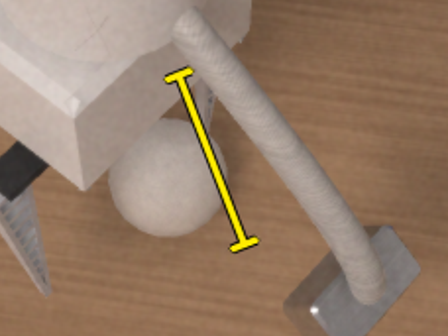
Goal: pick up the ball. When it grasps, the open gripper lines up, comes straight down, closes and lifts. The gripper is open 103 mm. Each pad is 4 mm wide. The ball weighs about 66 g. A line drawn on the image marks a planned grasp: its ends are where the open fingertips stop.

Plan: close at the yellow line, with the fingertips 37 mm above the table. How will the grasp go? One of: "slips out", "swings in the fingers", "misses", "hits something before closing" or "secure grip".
slips out
